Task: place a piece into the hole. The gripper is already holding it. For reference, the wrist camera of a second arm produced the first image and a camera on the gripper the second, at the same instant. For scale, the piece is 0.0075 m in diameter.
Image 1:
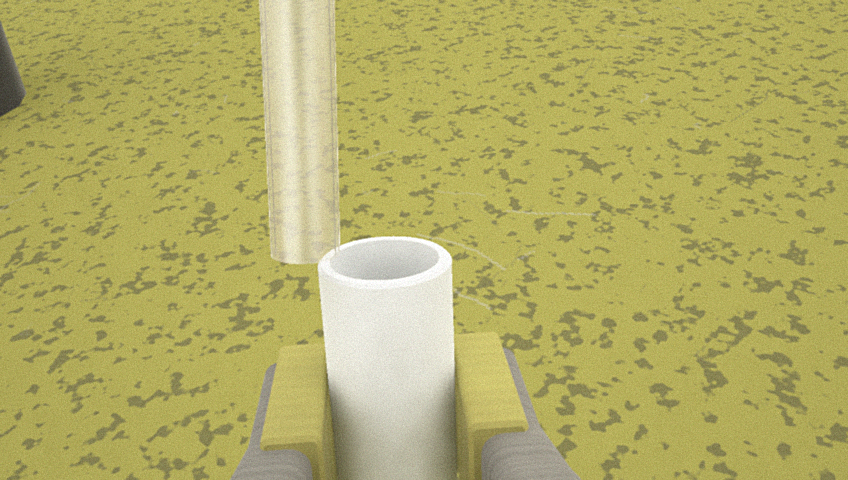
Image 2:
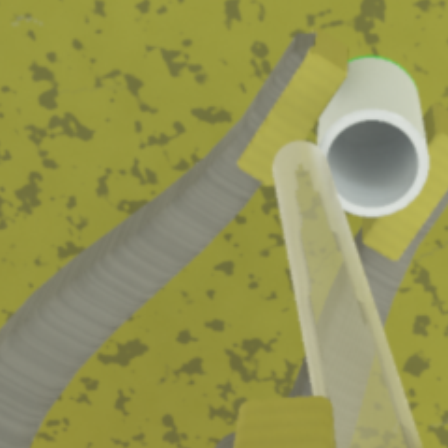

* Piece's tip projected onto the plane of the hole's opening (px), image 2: [301, 160]
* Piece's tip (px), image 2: [300, 167]
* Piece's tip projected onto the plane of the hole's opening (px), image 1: [308, 279]
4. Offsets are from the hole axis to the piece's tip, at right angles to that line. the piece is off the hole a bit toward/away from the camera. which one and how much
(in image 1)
toward, 4.5 mm
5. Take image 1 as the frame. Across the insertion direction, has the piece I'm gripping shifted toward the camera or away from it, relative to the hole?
It has shifted toward the camera.
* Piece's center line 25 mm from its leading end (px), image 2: [313, 218]
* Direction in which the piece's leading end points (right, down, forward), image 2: [-0.15, -0.26, 0.95]
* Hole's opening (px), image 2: [372, 164]
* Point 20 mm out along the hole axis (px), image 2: [374, 211]
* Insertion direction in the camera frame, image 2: [-0.05, -0.32, 0.95]
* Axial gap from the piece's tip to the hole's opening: 3.1 mm
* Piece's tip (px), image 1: [305, 254]
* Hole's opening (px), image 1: [384, 258]
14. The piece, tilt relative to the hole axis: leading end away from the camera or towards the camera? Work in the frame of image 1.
Towards
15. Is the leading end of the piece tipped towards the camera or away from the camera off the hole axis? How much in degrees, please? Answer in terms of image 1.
6° towards
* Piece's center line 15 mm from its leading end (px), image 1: [301, 117]
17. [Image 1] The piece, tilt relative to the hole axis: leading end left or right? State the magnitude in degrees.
3° left
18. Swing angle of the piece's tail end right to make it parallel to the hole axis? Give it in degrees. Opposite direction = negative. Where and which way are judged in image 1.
-3
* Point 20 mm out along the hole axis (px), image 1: [374, 88]
